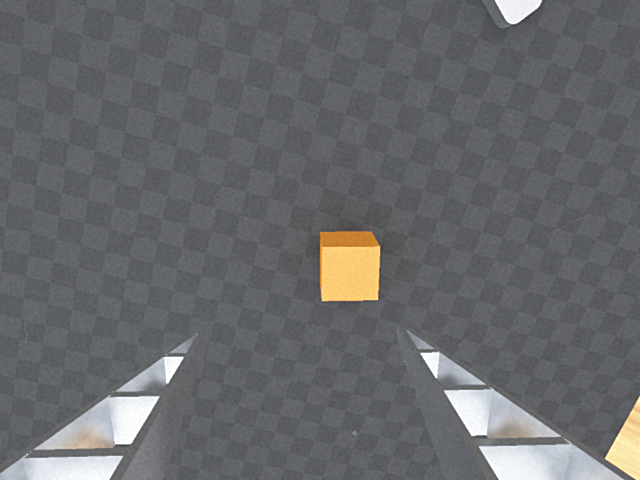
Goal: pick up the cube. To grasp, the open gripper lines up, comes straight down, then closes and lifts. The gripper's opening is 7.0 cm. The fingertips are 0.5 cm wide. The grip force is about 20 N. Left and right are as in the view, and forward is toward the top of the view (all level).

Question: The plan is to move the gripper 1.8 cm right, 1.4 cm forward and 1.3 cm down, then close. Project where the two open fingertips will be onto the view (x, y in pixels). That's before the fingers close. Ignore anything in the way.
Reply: (260, 284) and (437, 283)

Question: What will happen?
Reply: The fingers miss it, and close on air.
